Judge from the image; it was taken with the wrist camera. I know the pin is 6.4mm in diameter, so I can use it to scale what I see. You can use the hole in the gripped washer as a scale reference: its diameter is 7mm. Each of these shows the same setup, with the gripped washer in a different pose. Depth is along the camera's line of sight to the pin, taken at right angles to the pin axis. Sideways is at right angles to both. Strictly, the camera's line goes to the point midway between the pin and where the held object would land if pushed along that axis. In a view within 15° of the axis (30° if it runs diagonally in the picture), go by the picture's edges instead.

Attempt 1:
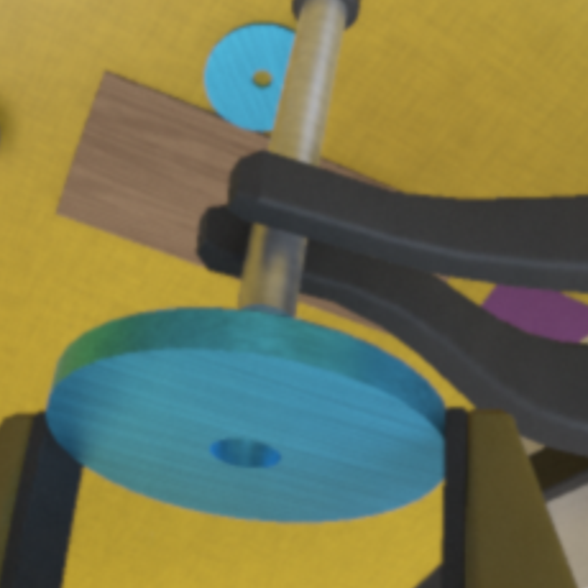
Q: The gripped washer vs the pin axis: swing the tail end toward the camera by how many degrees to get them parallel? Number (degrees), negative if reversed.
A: 0
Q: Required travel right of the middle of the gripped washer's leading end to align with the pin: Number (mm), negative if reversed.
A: 0.0
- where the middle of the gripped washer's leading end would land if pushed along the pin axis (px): (264, 321)
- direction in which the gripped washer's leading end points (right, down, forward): [0.00, -0.88, 0.48]
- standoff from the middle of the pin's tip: 10.9 mm

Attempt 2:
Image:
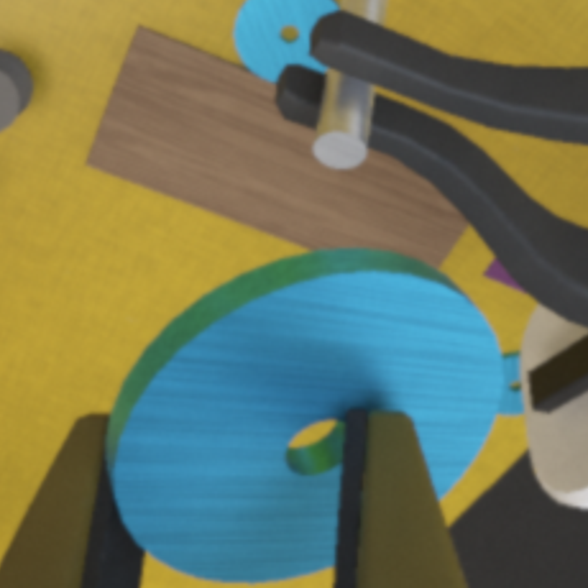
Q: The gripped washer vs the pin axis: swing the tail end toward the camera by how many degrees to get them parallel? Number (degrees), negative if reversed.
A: -22
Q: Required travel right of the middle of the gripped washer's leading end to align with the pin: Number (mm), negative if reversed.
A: -0.1
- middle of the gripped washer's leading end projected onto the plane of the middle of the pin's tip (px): (340, 151)
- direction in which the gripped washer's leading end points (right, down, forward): [-0.49, -0.63, 0.60]
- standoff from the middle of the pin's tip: 35.1 mm

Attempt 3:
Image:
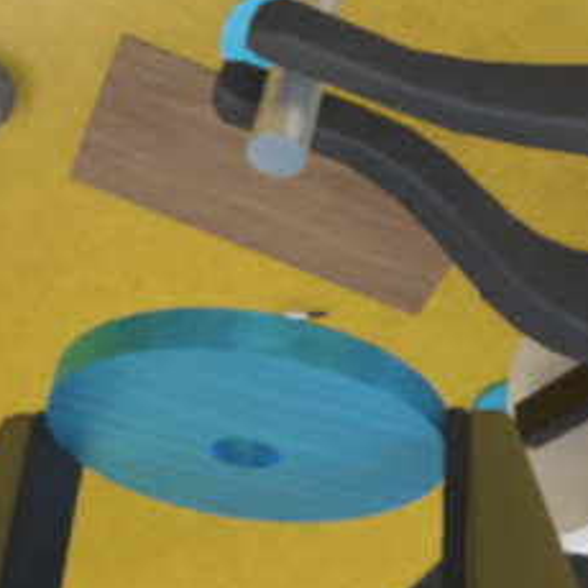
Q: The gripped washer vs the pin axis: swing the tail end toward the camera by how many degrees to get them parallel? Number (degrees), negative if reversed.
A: 1
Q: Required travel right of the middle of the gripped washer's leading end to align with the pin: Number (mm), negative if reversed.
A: -2.7
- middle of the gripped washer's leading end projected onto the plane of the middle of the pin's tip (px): (286, 222)
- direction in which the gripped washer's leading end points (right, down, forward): [0.00, -0.88, 0.48]
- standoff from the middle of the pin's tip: 24.5 mm

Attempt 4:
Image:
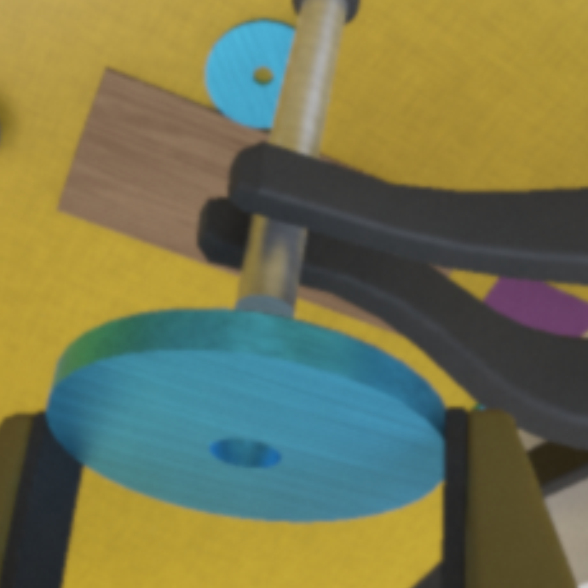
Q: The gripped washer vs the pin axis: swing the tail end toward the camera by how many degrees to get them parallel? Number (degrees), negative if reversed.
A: 0
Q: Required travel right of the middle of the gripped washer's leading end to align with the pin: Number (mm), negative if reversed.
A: -0.2
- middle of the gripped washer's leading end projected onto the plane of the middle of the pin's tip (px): (265, 312)
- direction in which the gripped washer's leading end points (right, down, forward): [0.00, -0.88, 0.47]
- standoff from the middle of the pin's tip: 12.0 mm

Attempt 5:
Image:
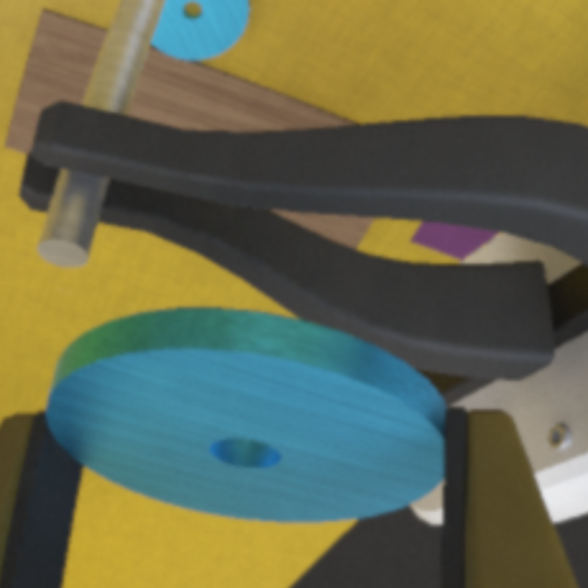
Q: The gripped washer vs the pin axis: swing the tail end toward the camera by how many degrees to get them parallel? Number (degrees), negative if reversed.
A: -5
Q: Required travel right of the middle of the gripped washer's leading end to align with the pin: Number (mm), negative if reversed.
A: -23.1
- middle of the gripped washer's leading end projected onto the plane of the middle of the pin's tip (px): (273, 238)
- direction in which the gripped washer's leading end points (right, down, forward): [0.00, -0.88, 0.48]
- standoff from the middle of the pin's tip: 20.2 mm

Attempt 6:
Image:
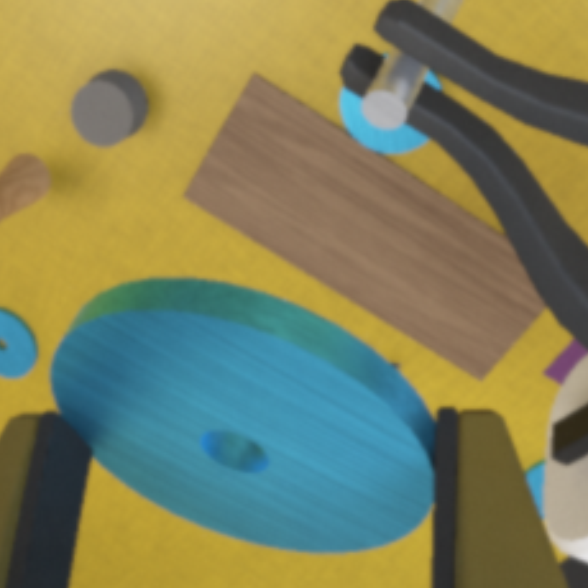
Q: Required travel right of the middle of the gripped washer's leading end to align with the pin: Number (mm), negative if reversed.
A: -0.7
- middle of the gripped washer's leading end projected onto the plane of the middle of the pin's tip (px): (384, 120)
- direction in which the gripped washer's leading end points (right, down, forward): [0.15, -0.77, 0.62]
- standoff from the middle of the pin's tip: 50.5 mm

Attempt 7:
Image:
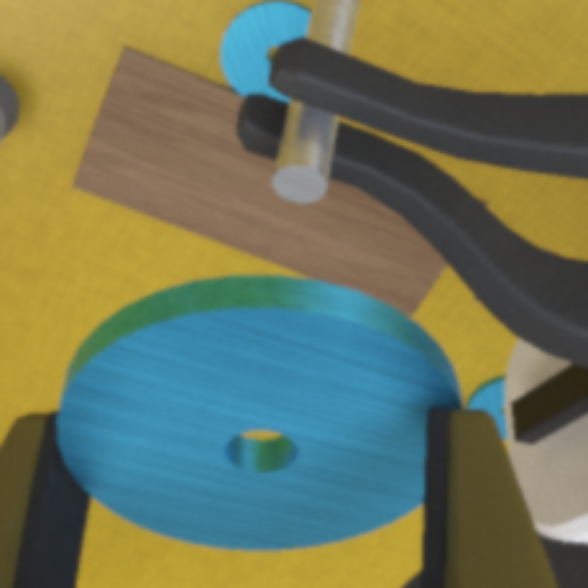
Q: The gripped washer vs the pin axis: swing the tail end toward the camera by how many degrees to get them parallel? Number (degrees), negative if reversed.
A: -11
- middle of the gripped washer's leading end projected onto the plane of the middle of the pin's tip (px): (297, 193)
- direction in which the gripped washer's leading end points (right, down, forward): [-0.16, -0.78, 0.61]
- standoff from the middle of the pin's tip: 29.0 mm

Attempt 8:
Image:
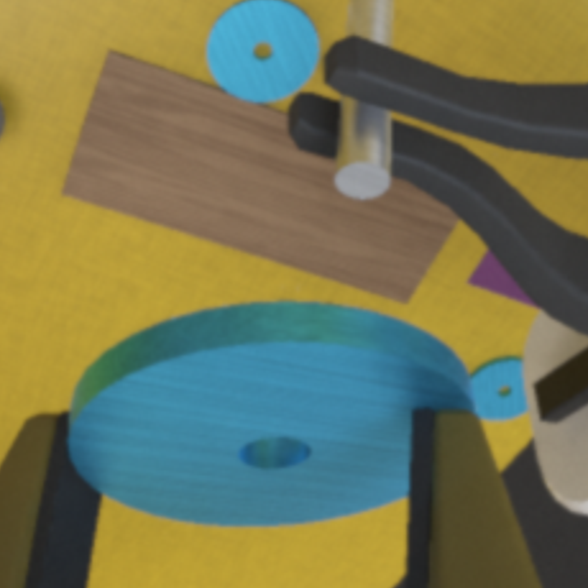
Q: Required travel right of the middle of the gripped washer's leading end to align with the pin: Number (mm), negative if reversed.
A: 8.3
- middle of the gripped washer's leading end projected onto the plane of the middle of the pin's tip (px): (290, 181)
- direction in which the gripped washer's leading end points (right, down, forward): [-0.18, -0.87, 0.47]
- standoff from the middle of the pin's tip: 30.0 mm
